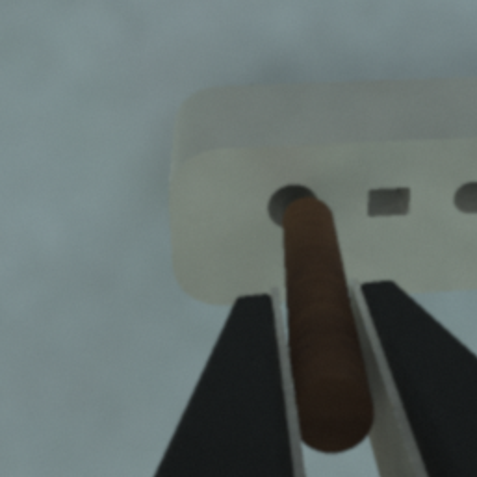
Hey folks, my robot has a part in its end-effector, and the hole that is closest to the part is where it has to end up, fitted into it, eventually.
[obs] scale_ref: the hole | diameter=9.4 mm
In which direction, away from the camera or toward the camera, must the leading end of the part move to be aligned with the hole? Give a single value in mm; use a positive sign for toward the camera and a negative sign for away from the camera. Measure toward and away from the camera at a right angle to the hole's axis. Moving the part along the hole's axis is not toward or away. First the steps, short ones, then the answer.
Tip at [308, 221], hole at [293, 207]
Gap along the axis ≈ 6.2 mm
Pushed straight in, it lands at [304, 203]
Its miss has a component of 1.5 px toward the camera
Scale that way ≈ 4.77 px/mm
Offset = 1.5 / 4.77 = 0.3 mm
So: -0.3
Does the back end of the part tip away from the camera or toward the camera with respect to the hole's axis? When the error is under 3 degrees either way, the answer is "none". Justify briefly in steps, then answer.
Tip at [308, 221]
50 mm back along its center line: [327, 370]
If it were straight, that would be at [351, 440]
The difference has a component of 67.2 px toward the camera
At about 6.49 px/mm, that's 67.2 / 6.49 = 10.4 mm
Its back end leans asin(10.4 / 50) = 12° that way, so its tip points away from the camera
So: toward
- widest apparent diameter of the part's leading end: 51 px
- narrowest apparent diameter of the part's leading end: 49 px
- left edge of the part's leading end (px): [282, 226]
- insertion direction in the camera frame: [-0.11, -0.35, 0.93]
